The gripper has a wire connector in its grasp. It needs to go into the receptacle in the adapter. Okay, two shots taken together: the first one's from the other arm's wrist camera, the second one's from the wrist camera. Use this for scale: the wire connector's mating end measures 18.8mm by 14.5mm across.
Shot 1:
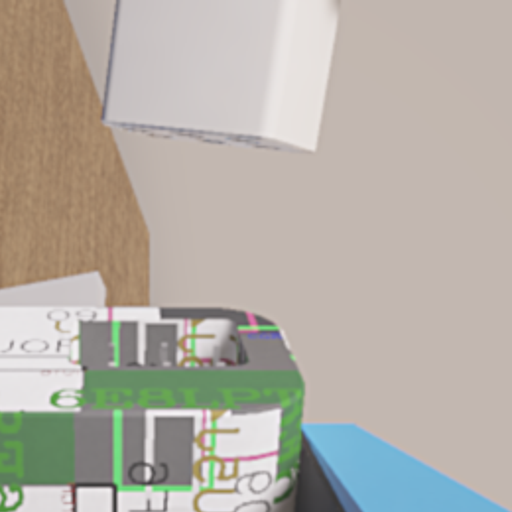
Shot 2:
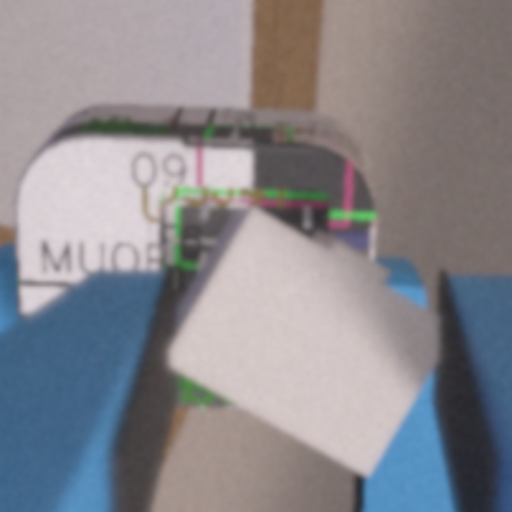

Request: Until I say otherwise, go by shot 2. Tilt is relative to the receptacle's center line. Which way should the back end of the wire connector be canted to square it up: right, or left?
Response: It should be canted left.
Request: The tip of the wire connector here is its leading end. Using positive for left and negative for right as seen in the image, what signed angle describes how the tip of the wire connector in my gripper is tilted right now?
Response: 6.4°
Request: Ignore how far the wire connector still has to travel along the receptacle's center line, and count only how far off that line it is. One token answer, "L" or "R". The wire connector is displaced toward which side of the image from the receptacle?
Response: R
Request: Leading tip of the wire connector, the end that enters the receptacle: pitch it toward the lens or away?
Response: Toward the lens
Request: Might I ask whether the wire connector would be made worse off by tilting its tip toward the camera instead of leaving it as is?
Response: No
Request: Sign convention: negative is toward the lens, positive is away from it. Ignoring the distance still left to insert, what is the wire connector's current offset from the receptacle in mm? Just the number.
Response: -0.8
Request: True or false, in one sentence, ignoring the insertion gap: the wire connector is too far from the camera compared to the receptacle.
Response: False, it is not too far from the camera.
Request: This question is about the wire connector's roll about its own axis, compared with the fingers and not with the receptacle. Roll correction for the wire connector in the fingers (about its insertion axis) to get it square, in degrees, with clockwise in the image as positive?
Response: -29.9°
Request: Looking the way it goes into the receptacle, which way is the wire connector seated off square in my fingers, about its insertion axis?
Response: Clockwise
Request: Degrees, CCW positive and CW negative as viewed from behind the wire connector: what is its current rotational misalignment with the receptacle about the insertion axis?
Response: -29.3°
